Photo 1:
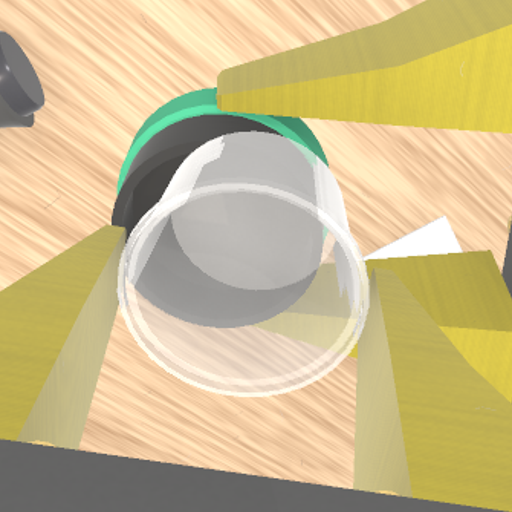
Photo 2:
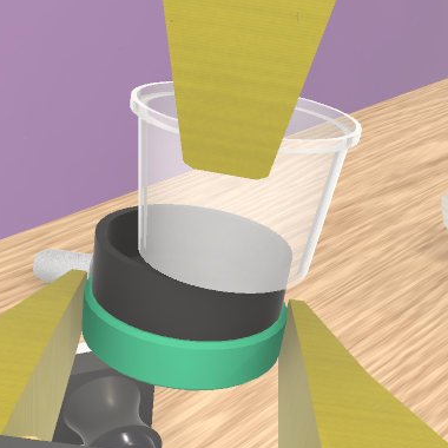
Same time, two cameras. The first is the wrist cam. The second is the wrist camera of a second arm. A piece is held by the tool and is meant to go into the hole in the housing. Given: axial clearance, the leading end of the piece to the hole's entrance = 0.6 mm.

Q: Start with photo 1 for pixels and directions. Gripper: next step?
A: Move the piece 6.5 mm left and 7.3 mm away from the camera. Then slide it straight in.
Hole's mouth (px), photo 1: [217, 240]
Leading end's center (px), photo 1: [255, 215]
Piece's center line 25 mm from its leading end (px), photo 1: [245, 284]
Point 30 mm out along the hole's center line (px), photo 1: [198, 326]
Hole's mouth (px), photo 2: [194, 239]
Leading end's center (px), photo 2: [223, 254]
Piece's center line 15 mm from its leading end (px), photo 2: [234, 182]
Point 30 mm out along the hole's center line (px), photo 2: [214, 94]
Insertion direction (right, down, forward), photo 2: [-0.13, 0.87, 0.48]
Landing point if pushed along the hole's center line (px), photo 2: [222, 257]
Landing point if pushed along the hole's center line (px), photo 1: [255, 214]
